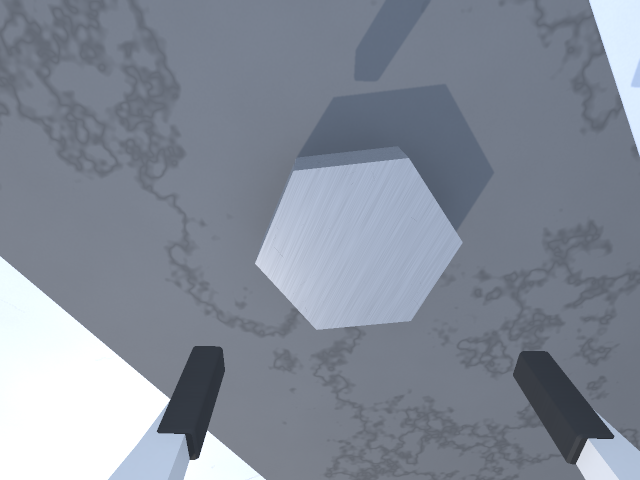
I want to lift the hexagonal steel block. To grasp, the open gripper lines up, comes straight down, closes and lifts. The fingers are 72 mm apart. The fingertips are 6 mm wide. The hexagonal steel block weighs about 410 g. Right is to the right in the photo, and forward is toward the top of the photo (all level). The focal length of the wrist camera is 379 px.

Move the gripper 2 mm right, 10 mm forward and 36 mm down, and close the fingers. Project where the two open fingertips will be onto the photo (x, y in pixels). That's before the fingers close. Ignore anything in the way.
(253, 255) and (477, 259)

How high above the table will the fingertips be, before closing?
21 mm

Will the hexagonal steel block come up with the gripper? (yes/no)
no

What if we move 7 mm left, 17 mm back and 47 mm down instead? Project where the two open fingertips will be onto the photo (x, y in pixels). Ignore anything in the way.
(238, 304) and (428, 307)

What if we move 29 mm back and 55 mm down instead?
(261, 318) and (437, 321)

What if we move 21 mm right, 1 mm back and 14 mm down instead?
(310, 325) and (566, 329)
